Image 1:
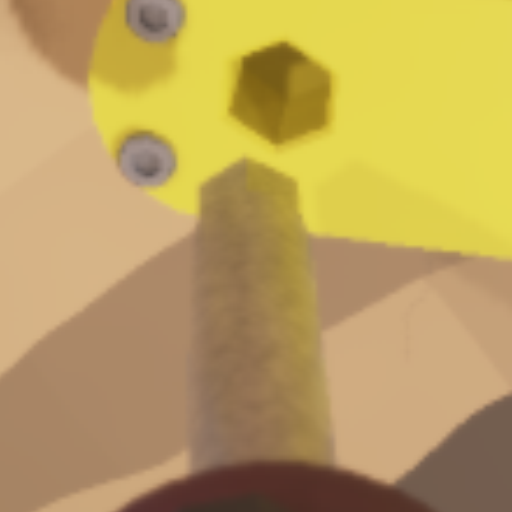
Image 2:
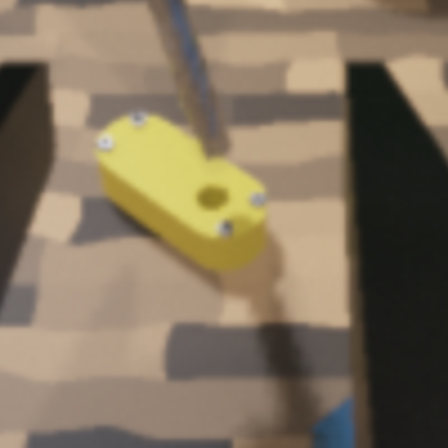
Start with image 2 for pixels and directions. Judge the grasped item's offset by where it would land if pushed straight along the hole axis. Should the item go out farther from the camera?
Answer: No
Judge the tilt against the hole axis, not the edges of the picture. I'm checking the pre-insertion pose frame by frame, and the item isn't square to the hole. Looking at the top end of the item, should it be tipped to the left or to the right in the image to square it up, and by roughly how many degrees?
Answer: To the right, about 11°
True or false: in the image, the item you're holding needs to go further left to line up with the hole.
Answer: True
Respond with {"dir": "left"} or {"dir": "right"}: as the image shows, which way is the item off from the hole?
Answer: {"dir": "right"}
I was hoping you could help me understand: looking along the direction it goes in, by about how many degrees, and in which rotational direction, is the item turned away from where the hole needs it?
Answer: 8° counterclockwise
